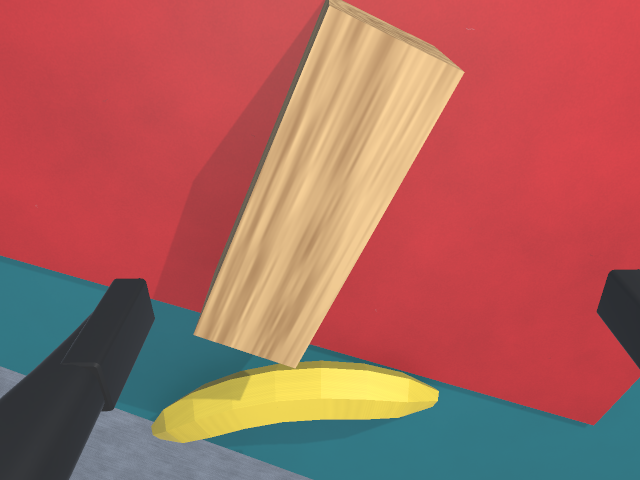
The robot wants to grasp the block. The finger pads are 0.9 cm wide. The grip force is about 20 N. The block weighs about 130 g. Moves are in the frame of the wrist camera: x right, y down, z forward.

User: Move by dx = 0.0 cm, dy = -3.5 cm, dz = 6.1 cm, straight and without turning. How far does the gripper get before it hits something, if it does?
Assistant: All the way

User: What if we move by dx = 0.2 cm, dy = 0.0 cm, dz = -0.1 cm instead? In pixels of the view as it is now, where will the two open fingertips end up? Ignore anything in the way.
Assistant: (159, 299) and (612, 291)

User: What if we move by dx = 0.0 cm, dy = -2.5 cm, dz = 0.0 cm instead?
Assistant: (151, 188) and (601, 178)
